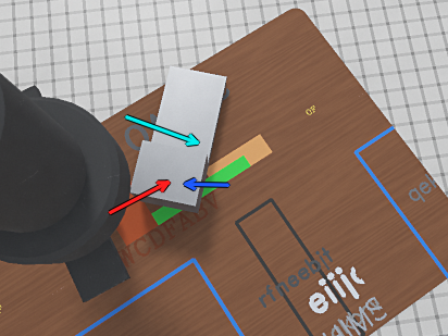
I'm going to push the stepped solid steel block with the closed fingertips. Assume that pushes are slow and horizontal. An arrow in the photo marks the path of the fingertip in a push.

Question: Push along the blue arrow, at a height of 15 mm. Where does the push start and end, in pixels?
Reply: From (227, 185) to (185, 184)

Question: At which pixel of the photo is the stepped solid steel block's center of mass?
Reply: (179, 152)

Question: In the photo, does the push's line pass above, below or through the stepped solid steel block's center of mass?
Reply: Below it

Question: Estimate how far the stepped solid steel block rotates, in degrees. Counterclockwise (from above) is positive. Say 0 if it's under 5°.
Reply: -19
